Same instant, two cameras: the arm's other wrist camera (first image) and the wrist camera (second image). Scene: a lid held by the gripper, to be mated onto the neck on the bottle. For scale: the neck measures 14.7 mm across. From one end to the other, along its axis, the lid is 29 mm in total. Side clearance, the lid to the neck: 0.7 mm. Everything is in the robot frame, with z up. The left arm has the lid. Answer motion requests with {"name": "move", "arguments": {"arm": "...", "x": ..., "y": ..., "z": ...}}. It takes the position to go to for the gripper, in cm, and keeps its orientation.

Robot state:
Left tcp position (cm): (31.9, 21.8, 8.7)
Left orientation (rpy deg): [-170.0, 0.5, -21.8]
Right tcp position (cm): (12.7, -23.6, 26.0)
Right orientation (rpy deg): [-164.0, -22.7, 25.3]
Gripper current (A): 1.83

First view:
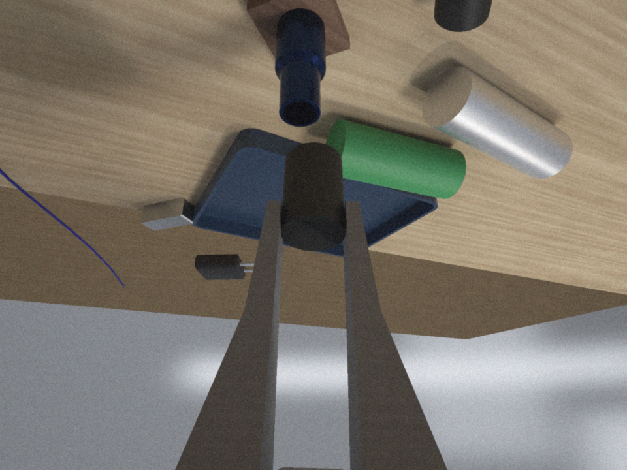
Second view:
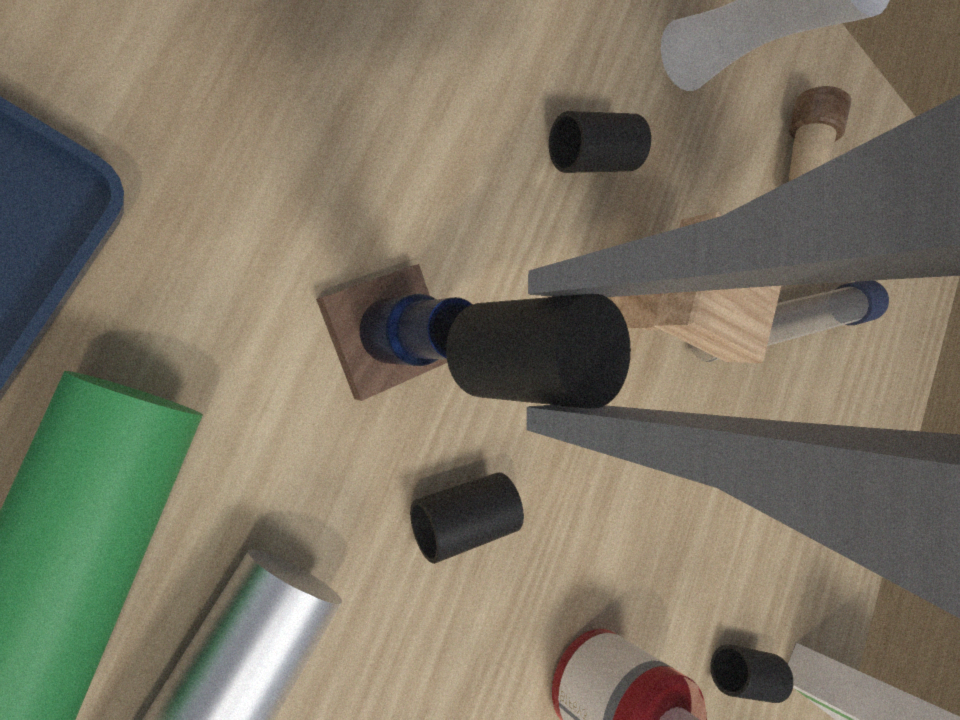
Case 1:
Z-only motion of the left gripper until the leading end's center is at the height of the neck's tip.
{"name": "move", "arguments": {"arm": "left", "x": 31.9, "y": 21.8, "z": 6.9}}
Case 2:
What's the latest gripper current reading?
1.83 A
